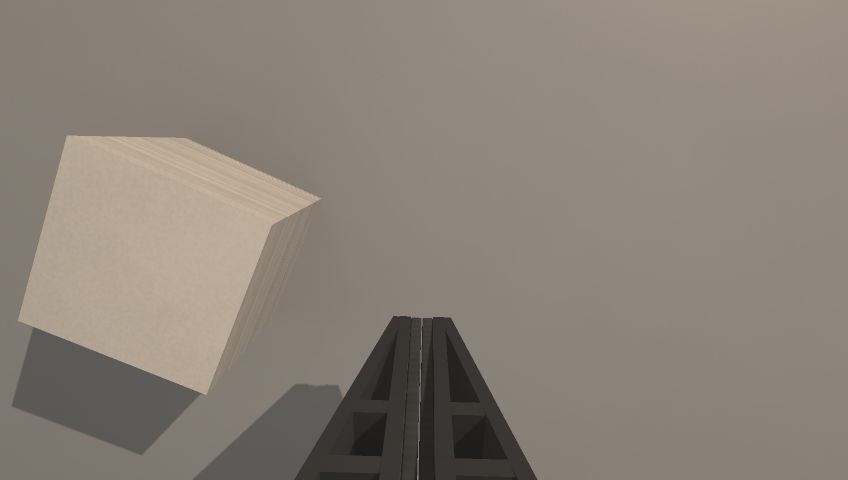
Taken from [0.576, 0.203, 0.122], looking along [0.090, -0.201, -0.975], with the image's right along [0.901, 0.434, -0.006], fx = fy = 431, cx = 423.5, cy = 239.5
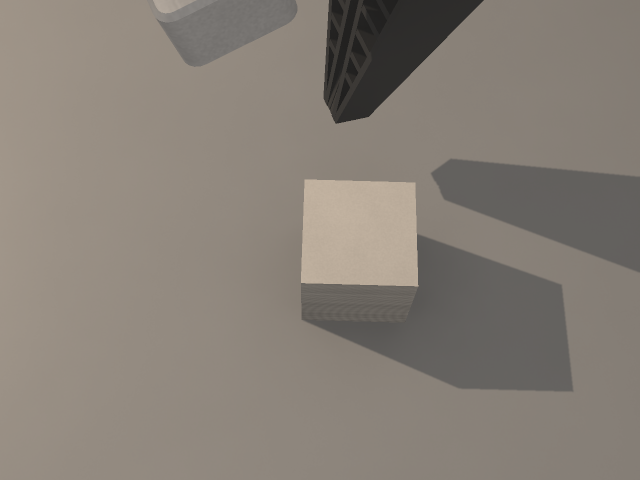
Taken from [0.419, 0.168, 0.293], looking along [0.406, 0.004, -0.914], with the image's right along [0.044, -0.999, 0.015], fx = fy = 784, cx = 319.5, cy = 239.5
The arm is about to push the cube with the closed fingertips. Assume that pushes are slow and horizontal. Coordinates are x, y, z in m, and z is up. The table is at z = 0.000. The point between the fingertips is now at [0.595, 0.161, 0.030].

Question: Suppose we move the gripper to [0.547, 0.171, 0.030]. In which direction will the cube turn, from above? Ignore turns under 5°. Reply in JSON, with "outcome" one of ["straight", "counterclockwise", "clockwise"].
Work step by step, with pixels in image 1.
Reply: The push goes from [421, 342] to [245, 216].
In image 1, it goes mostly left.
The center of mass is at [194, 249]. Projected to the push's height, it's at [171, 260].
The push's line passes above the center of mass.
Pushing left, above the center of mass, turns it counterclockwise.
Answer: {"outcome": "counterclockwise"}
